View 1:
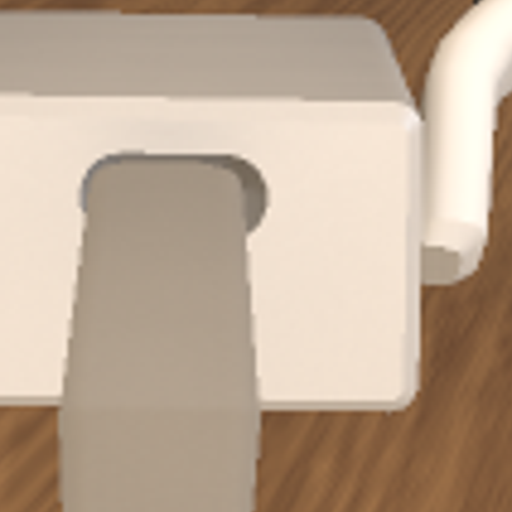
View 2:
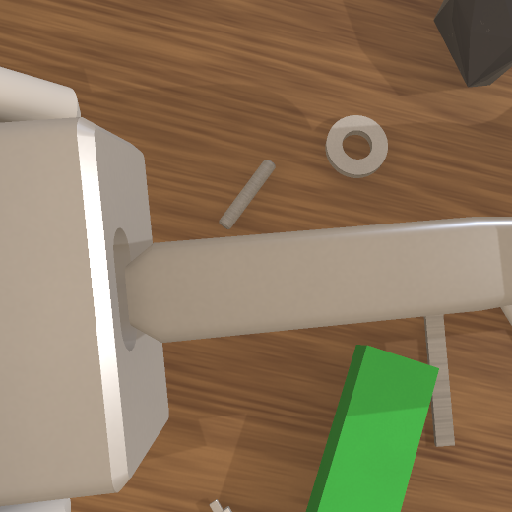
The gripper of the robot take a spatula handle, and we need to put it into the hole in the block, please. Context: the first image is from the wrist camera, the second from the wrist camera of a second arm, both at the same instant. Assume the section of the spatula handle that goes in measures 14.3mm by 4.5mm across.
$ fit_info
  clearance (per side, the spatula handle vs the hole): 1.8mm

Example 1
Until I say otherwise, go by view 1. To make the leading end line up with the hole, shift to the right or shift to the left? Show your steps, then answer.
Leading end at (166, 175), hole at (173, 196)
Gap along the axis ≈ 1.1 mm
Pushed straight in, it lands at (166, 172)
Its miss has a component of 7.8 px to the left
Scale that way ≈ 10.54 px/mm
Offset = 7.8 / 10.54 = 0.7 mm
So: right
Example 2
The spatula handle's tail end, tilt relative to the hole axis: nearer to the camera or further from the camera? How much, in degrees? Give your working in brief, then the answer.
Leading end at (166, 175)
50 mm back along its center line: (159, 414)
If it were straight, that would be at (163, 388)
The difference has a component of 25.5 px further from the camera
At about 14.11 px/mm, that's 25.5 / 14.11 = 1.8 mm
Its tail end leans asin(1.8 / 50) = 2° that way, so its leading end points nearer to the camera
So: 2° further
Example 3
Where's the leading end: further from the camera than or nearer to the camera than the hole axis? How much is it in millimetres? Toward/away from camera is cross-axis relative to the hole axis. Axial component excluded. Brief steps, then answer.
View 1: leading end at (166, 175), hole at (173, 196)
View 2: leading end at (129, 295), hole at (125, 289)
Let g be the gap along the axis, d the offset away from view 1's camera, and s the offset to the right in view 1
s ≈ -0.7 mm
In view 1 it looks -1.9 mm out along the axis: 0.3 g + 0.95 d + 0.01 s = -1.9
In view 2 it looks 0.4 mm out along the axis: 0.96 g + 0.27 d - 0.02 s = 0.4
Solving: g = 1.1 mm, d = -2.3 mm
So: 2.3 mm nearer
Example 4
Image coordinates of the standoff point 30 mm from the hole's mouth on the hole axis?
(173, 312)
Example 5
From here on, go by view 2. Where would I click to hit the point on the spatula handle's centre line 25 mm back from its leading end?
(305, 279)
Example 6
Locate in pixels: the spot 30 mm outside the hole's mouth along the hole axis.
(331, 270)
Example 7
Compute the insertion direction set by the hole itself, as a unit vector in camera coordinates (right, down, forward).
[-0.99, 0.09, -0.08]
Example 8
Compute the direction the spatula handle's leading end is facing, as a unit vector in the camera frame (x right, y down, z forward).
[-0.99, 0.08, -0.11]
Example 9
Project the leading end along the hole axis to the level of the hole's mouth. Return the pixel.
(121, 296)
